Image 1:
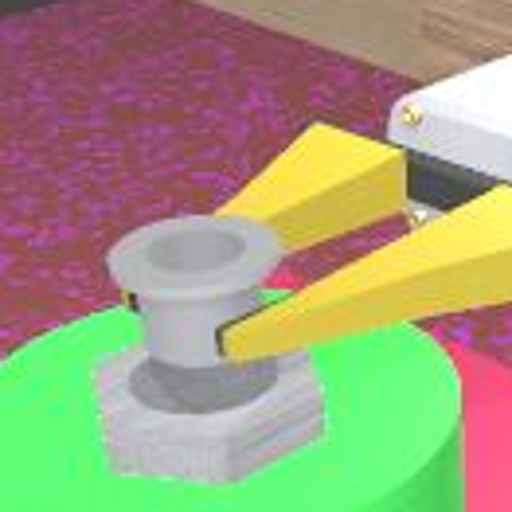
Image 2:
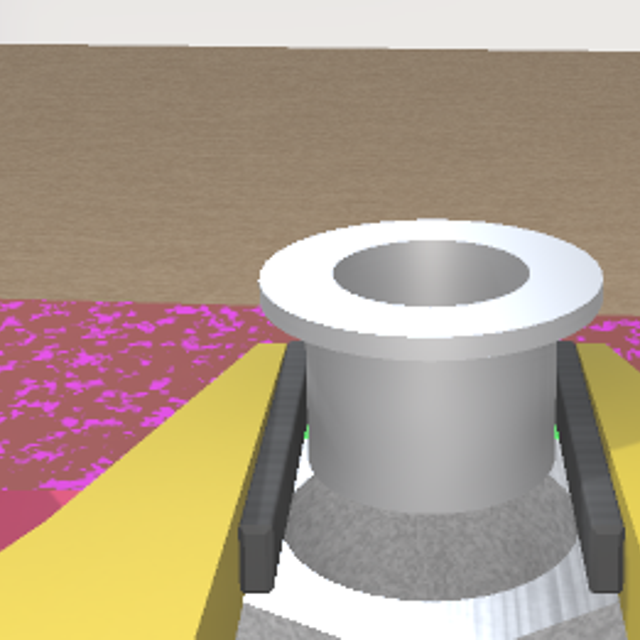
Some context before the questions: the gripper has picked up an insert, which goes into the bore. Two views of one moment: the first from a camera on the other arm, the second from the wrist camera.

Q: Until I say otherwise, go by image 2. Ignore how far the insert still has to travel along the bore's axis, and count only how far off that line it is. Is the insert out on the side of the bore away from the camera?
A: No
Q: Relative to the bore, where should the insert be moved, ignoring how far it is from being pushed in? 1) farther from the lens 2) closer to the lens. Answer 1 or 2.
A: 1
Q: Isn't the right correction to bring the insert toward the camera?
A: No
